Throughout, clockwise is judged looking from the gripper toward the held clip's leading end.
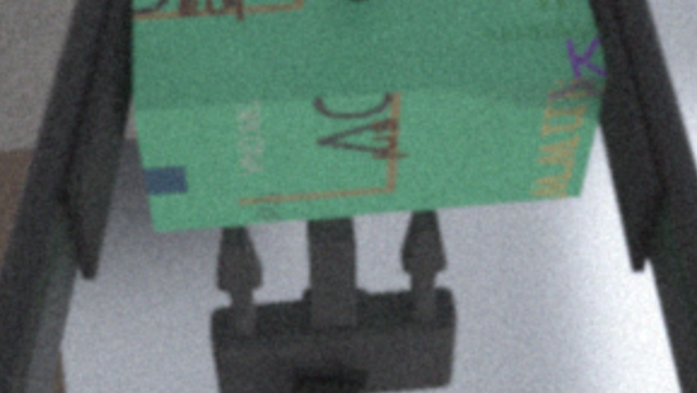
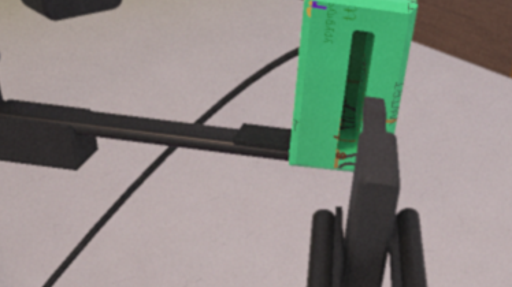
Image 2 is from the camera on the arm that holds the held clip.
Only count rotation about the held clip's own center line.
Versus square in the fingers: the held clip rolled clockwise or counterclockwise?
Clockwise
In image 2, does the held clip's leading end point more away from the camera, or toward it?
Away
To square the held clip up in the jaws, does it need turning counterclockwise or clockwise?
Counterclockwise
